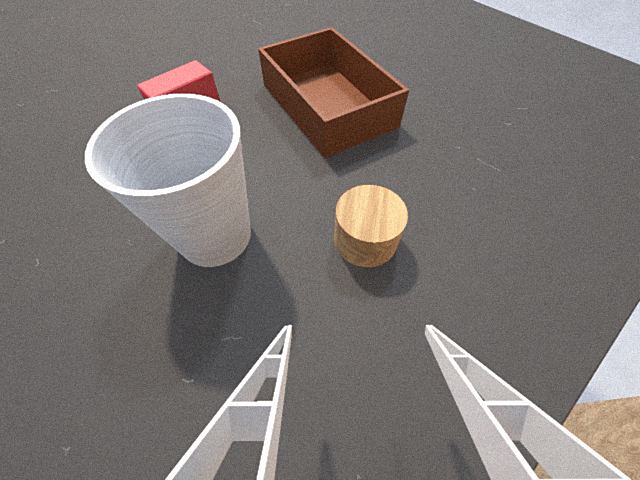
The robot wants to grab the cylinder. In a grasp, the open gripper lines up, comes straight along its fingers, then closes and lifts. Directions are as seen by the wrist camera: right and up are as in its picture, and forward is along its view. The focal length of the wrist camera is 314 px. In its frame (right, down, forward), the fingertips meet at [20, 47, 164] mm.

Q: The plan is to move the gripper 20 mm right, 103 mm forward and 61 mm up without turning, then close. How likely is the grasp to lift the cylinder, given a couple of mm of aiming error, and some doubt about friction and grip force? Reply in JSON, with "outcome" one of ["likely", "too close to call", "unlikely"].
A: {"outcome": "likely"}

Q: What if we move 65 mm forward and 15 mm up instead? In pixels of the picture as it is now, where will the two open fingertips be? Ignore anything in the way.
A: [299, 284] and [395, 283]

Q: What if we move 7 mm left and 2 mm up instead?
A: [278, 326] and [411, 326]

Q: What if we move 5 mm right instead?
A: [301, 330] and [435, 329]
